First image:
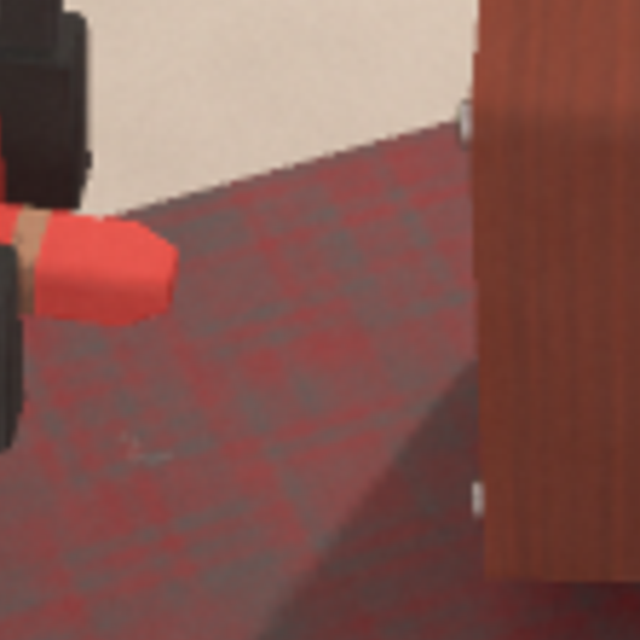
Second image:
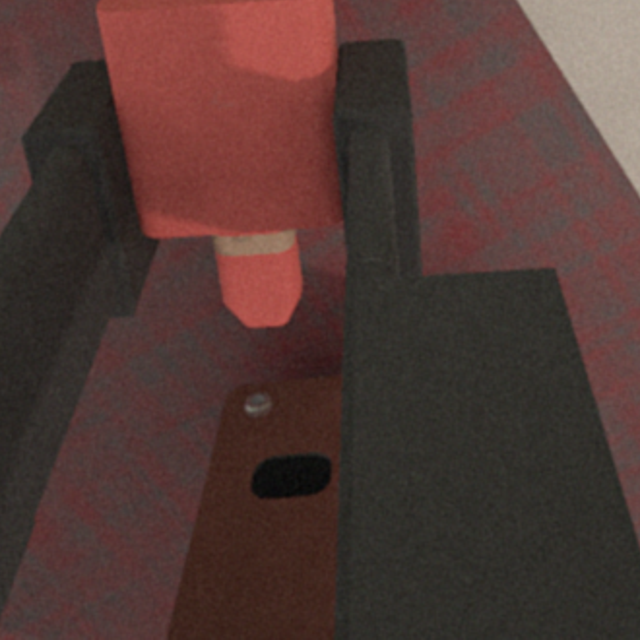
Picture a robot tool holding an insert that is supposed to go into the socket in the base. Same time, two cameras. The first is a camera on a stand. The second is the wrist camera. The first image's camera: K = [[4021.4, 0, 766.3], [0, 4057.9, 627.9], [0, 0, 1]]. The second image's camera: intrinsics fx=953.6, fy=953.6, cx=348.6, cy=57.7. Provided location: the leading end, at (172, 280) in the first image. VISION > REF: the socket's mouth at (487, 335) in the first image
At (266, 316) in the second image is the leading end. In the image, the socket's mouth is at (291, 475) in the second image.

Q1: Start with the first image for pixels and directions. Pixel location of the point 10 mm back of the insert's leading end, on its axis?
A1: (56, 265)
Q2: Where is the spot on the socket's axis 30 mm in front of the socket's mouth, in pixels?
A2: (138, 325)
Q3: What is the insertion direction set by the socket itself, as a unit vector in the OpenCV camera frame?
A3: [1.00, 0.03, 0.01]
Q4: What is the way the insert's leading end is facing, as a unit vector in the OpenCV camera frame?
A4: [0.99, 0.13, 0.03]
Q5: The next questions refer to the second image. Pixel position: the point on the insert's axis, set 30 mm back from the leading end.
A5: (233, 89)
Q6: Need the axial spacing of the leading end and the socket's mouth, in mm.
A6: 27.0 mm
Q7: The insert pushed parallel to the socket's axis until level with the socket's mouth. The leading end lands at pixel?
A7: (303, 495)
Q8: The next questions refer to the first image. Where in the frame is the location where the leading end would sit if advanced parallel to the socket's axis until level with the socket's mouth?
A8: (488, 288)
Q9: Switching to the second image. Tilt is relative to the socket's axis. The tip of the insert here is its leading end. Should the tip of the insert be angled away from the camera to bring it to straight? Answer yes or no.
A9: no
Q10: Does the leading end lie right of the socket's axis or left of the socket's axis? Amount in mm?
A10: Right, 1.0 mm
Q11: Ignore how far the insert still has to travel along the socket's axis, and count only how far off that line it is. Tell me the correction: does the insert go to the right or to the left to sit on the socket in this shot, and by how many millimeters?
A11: To the left, 1.0 millimeters
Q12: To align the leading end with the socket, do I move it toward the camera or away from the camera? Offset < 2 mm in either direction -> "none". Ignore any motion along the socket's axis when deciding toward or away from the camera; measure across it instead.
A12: Away
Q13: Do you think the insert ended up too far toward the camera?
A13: Yes
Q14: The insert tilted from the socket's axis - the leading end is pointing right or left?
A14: Left
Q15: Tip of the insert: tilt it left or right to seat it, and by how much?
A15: Right by 3°
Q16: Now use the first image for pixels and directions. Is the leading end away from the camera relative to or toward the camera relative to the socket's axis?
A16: Toward
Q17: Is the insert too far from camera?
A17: No
